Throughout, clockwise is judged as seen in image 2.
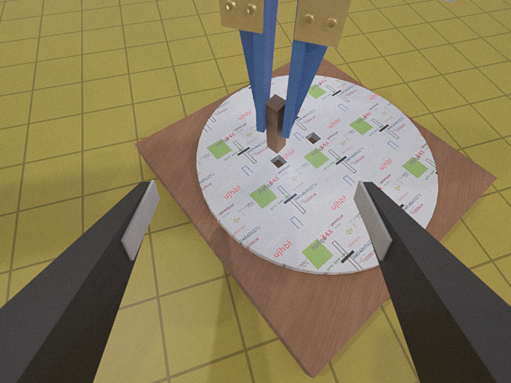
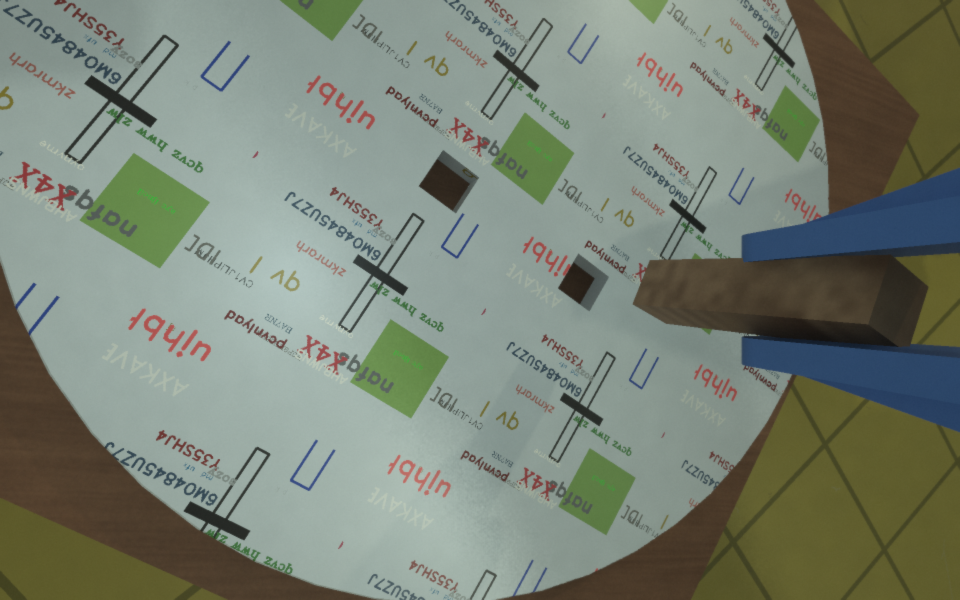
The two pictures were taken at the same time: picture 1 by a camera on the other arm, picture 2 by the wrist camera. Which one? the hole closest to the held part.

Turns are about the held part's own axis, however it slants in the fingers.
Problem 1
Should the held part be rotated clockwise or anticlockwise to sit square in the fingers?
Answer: anticlockwise
